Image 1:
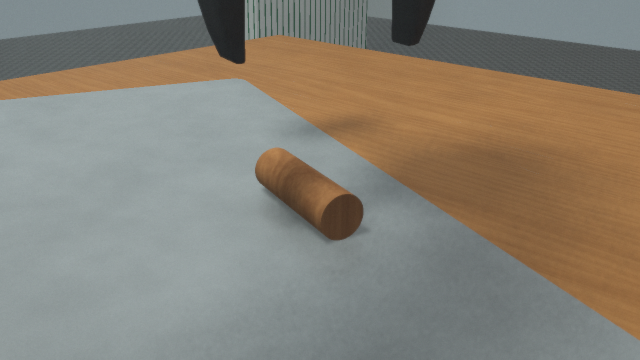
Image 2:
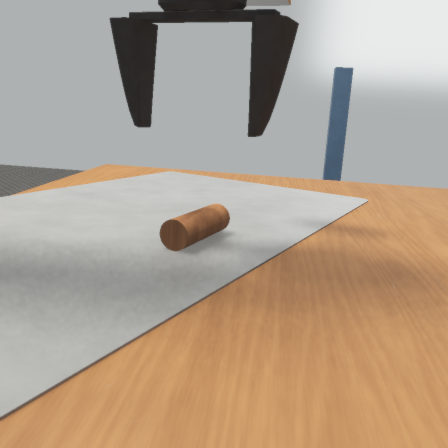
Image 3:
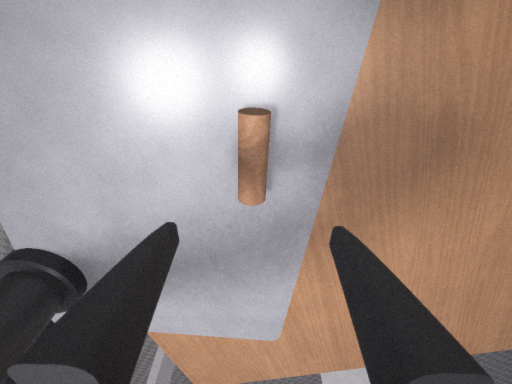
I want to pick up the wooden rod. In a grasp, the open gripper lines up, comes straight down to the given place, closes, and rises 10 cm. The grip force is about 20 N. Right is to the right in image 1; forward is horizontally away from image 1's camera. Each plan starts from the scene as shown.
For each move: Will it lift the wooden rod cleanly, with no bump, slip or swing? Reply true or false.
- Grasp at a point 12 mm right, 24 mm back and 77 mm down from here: true
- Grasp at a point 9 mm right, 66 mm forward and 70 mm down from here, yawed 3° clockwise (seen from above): false
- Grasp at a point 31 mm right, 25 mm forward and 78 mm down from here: false
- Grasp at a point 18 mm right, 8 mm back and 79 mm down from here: true
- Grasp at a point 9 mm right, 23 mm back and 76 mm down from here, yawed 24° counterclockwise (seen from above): false
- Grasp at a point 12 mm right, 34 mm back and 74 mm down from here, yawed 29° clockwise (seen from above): false
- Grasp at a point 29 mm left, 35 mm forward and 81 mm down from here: true
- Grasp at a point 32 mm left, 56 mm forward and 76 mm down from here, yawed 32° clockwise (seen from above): false
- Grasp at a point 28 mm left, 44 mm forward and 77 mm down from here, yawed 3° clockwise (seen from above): true
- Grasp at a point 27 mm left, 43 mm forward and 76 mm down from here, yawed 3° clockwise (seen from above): true
